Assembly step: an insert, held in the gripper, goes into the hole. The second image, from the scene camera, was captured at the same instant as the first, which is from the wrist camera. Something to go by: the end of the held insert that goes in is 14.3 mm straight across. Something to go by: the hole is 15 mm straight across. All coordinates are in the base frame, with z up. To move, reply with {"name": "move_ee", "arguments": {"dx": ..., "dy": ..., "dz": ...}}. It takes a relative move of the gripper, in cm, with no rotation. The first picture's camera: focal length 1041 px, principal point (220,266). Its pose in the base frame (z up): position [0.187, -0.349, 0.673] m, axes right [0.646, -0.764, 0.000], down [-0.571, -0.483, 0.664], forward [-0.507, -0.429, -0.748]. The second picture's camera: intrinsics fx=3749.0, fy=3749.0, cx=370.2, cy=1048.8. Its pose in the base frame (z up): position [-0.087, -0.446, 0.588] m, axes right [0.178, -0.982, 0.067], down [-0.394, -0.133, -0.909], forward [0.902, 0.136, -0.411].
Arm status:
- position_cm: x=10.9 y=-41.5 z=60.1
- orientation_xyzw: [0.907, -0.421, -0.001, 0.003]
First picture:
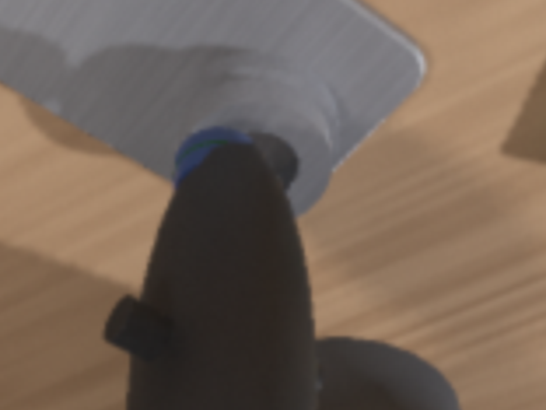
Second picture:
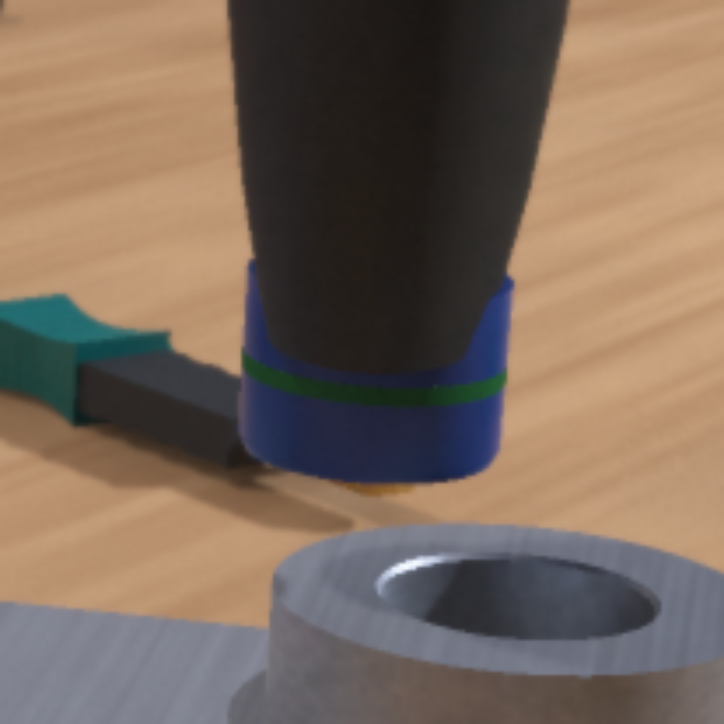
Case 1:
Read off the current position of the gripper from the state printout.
x=10.9 y=-41.5 z=60.1
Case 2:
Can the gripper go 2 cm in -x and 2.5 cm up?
{"name": "move_ee", "arguments": {"dx": -2.0, "dy": 0.0, "dz": 2.5}}
